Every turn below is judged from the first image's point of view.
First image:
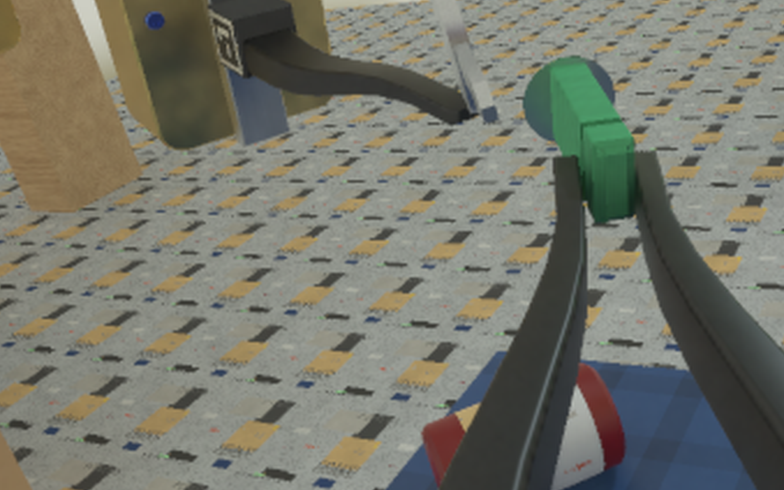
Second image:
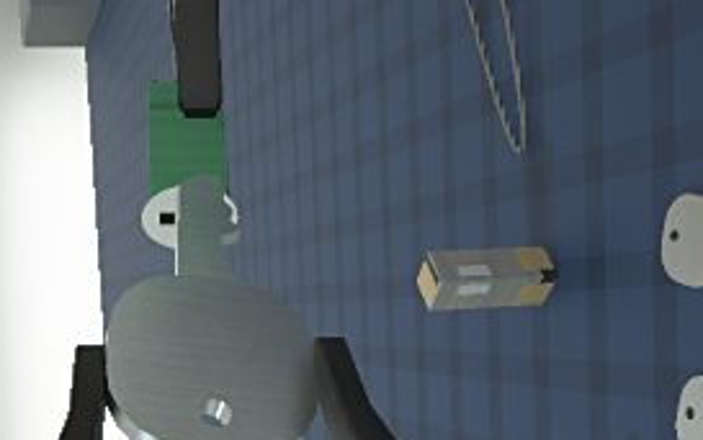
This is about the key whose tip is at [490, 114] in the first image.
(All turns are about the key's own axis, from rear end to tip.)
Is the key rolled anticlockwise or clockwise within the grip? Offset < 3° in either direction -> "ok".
anticlockwise
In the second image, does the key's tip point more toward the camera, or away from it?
away
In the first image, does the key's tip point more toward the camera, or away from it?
toward
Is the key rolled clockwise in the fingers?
no
